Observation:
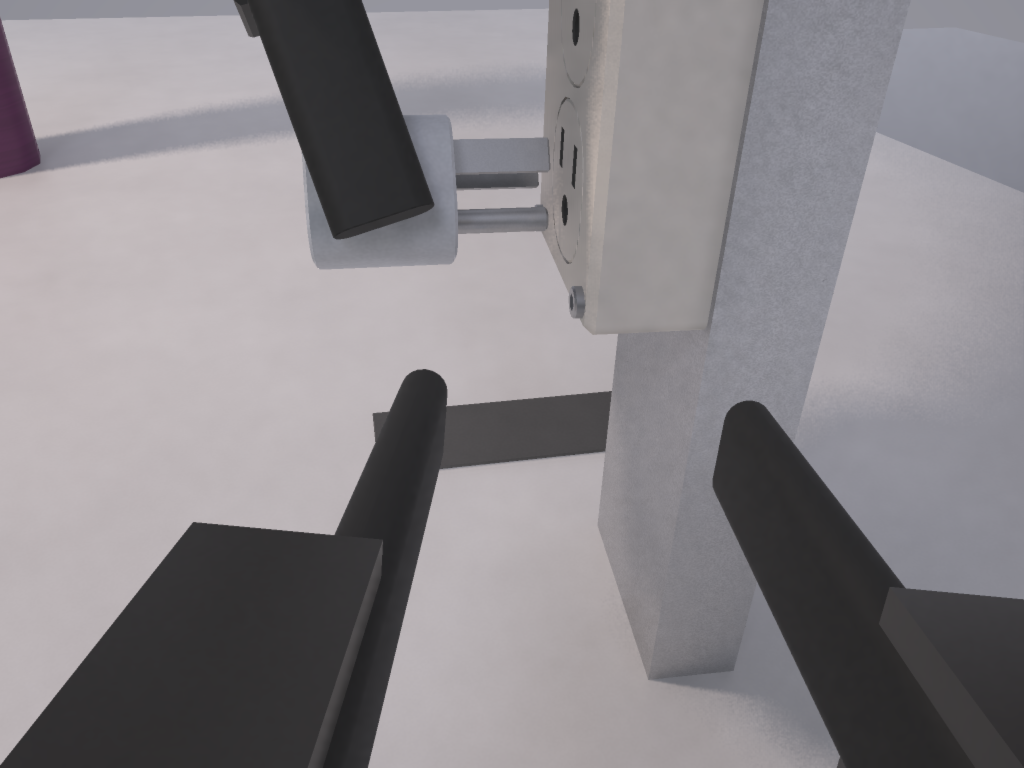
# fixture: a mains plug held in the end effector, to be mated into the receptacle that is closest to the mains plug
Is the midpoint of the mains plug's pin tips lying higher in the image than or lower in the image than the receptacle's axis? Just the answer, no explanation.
Lower

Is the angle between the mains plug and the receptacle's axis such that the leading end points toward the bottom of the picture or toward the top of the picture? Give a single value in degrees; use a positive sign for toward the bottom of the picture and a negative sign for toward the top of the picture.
0

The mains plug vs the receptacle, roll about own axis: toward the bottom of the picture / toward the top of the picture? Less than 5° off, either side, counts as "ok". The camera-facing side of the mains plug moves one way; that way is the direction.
Up

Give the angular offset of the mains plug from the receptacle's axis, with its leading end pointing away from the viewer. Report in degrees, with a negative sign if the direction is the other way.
1
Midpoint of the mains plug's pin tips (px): (544, 189)
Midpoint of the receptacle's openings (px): (566, 182)
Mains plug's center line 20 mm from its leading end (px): (445, 192)
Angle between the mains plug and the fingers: 74°
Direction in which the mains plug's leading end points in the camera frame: [0.99, -0.06, 0.14]
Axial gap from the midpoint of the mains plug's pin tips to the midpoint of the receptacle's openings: 4.5 mm
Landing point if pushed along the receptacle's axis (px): (566, 188)
